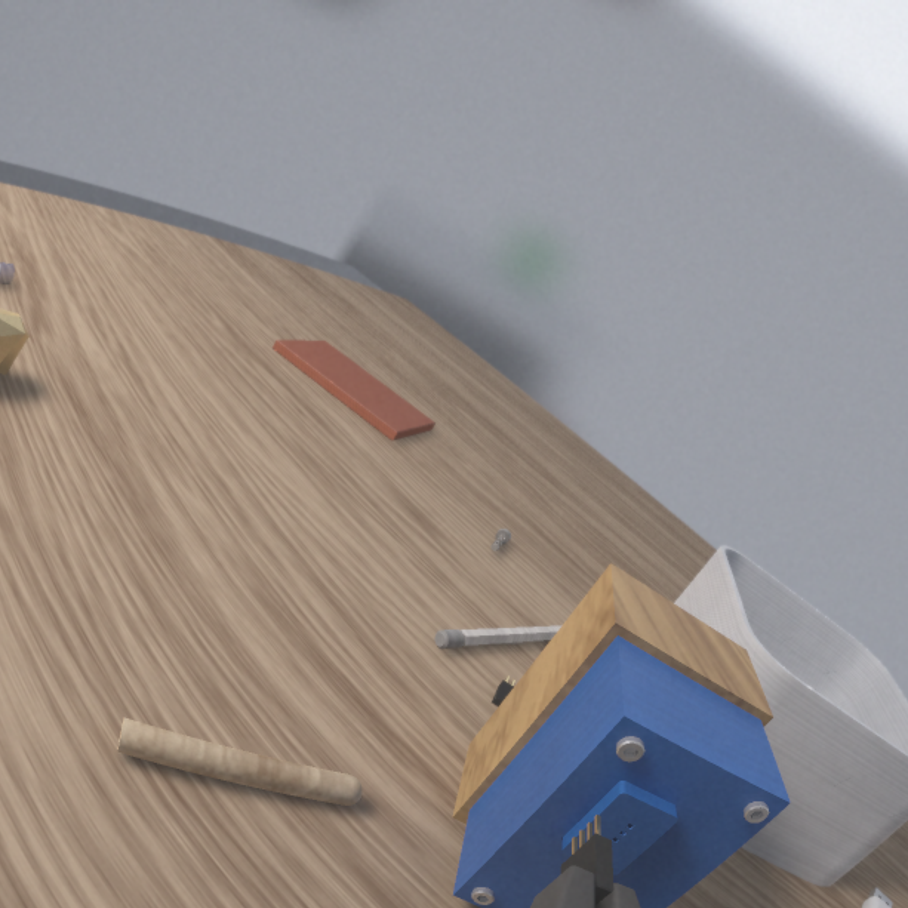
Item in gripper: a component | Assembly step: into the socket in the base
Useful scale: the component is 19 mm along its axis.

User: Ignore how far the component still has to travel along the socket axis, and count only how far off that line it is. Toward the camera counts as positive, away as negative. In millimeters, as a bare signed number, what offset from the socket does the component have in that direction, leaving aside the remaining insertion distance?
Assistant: 10.0
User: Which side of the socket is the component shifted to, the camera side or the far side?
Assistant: The camera side, 10.0 mm.
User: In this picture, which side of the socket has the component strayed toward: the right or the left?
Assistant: It has strayed toward the left.
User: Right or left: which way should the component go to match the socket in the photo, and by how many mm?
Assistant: Right, 6.5 mm
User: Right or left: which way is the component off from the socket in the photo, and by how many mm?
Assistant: Left, 6.5 mm
